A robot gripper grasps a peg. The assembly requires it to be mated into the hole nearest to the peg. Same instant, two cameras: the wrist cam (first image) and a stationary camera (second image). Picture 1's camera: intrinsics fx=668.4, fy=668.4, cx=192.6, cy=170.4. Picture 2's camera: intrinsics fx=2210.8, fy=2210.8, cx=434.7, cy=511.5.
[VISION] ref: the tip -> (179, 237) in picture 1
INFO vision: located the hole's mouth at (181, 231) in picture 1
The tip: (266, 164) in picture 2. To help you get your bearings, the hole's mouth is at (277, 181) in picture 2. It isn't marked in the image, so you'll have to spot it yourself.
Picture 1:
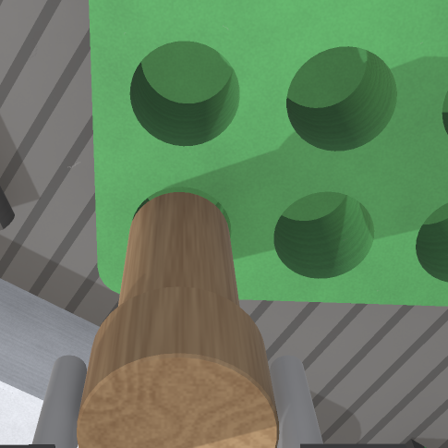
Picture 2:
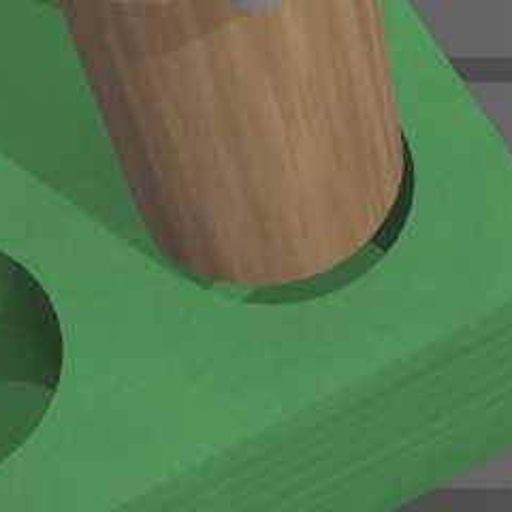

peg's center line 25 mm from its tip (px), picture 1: (179, 285)
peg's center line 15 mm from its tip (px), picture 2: (245, 84)
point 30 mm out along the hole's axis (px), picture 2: (248, 18)
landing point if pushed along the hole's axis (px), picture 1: (179, 228)

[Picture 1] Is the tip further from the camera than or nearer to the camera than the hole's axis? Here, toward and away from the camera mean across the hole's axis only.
nearer
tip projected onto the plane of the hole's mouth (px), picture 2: (271, 188)
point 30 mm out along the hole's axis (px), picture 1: (177, 291)
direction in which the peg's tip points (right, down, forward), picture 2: [0.07, 0.38, 0.92]

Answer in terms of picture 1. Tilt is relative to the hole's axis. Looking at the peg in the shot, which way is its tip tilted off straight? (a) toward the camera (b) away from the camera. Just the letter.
b

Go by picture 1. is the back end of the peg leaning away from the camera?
no

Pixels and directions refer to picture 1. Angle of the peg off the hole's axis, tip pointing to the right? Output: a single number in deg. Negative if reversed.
-1

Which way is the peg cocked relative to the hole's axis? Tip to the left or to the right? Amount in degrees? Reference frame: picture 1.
1° left

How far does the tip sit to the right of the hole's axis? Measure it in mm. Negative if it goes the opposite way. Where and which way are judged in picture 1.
-0.4

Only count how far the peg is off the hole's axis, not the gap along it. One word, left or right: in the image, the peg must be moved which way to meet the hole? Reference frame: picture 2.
right
